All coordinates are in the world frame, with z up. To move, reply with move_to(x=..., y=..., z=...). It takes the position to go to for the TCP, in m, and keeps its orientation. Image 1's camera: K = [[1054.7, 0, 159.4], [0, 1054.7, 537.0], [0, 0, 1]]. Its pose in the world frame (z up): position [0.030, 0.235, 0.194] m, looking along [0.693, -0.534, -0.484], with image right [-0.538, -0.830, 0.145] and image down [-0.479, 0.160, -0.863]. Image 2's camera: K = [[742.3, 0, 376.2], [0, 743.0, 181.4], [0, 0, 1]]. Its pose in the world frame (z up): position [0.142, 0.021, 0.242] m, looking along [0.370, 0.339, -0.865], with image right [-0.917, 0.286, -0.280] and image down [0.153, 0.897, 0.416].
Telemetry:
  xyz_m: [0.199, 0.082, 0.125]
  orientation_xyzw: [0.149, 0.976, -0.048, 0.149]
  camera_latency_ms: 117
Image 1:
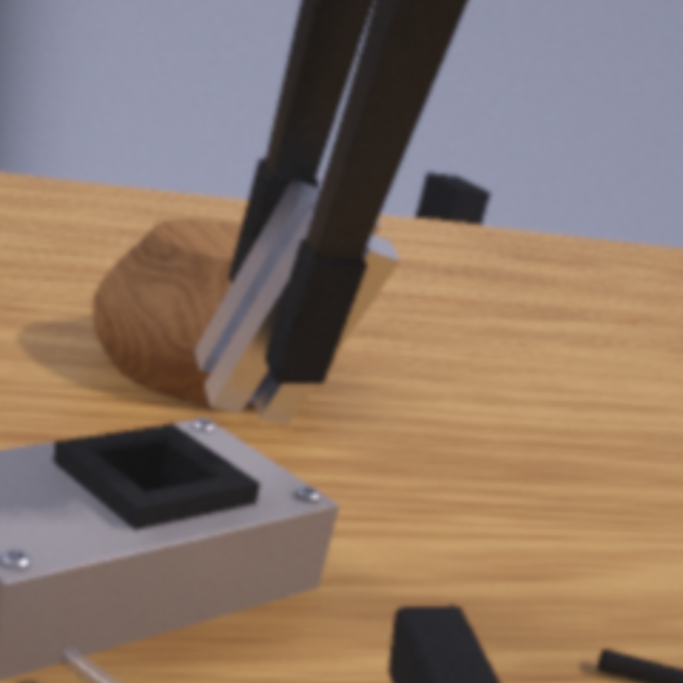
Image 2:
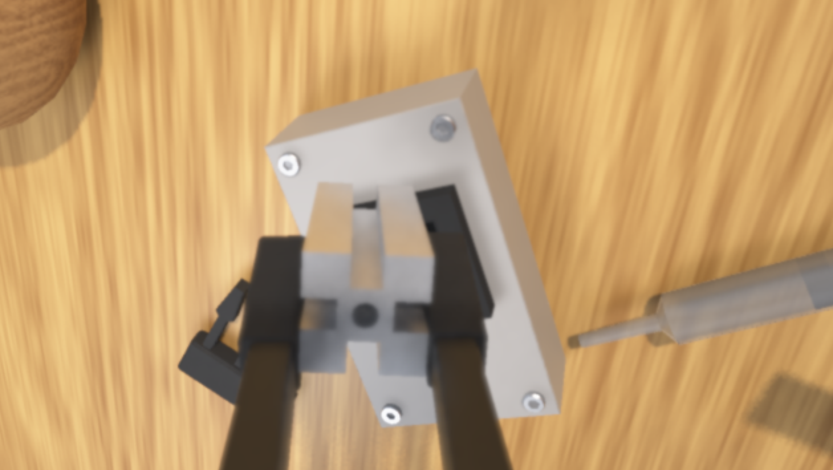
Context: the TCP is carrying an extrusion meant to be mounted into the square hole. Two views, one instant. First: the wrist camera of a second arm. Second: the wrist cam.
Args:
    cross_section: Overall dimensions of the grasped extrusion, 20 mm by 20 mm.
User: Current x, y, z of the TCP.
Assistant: [0.199, 0.082, 0.125]
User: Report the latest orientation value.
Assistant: [0.149, 0.976, -0.048, 0.149]
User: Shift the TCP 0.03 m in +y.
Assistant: move_to(x=0.199, y=0.112, z=0.125)
